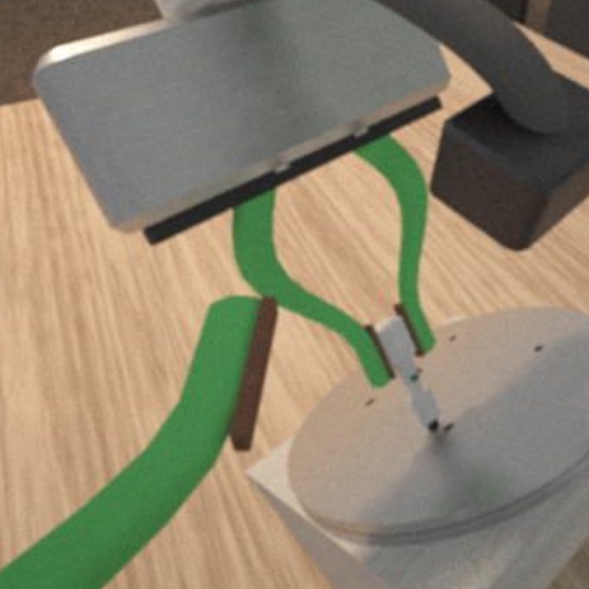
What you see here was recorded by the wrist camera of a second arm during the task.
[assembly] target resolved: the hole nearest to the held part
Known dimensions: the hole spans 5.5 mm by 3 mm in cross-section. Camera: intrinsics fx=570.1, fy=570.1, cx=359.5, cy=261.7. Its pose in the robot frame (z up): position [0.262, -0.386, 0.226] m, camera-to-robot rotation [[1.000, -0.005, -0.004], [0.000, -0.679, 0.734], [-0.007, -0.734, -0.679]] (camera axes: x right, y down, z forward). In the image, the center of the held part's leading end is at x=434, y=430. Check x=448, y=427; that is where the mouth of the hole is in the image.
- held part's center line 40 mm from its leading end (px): x=394, y=343
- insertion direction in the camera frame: [0.40, 0.89, 0.21]
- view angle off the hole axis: 60°
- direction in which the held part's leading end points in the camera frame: [0.40, 0.89, 0.21]
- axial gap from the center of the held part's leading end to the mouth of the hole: 0 mm
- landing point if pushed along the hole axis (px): x=434, y=430
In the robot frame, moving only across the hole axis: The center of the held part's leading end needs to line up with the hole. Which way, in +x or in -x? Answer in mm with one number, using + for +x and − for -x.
5
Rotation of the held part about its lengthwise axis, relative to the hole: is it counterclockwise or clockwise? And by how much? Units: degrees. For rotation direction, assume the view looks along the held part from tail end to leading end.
Unclear from this view: probably between 31° clockwise and 27° counterclockwise. A closer look or another angle would help.
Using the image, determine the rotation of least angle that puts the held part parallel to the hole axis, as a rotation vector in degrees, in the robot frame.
[0, 0, 0]
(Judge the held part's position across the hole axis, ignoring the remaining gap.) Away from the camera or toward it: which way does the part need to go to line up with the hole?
toward
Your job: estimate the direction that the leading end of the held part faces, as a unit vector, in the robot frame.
[0.40, -0.45, -0.80]
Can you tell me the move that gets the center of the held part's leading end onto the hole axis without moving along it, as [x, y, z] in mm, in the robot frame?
[5.3, -0.4, 2.9]
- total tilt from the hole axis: 0°
